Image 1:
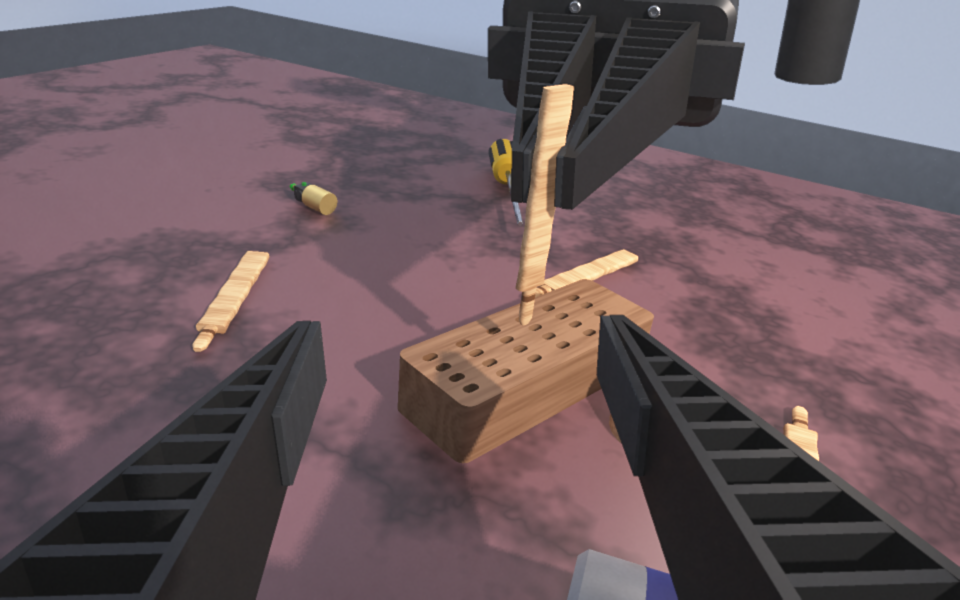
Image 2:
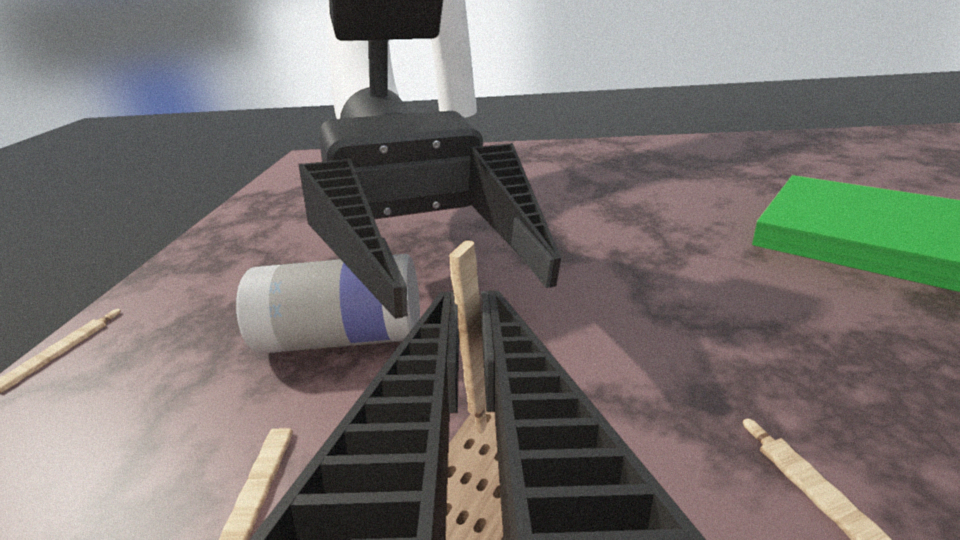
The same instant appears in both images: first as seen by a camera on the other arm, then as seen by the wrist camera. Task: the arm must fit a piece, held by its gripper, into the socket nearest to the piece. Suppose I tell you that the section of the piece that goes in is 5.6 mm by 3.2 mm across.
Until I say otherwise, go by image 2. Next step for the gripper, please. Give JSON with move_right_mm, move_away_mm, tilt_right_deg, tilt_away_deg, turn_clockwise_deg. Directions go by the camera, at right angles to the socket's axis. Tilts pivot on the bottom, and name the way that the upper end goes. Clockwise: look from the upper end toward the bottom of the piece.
{"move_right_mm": 0.0, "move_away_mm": -0.2, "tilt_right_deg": 0, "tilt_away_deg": 0, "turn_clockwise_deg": 0}

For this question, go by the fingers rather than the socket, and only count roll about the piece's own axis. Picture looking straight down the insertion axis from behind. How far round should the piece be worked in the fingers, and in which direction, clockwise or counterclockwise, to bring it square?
30° counterclockwise

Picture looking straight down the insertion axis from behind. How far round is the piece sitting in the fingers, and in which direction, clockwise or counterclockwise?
30° clockwise
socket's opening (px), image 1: (520, 348)
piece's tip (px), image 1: (524, 323)
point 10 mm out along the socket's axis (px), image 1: (523, 325)
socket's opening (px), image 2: (484, 449)
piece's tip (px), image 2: (482, 430)
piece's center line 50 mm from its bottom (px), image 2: (471, 331)
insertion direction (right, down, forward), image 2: [0.08, 0.85, 0.52]
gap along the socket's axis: 11.0 mm
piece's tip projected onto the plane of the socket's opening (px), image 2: (484, 449)
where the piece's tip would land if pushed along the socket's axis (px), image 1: (520, 349)
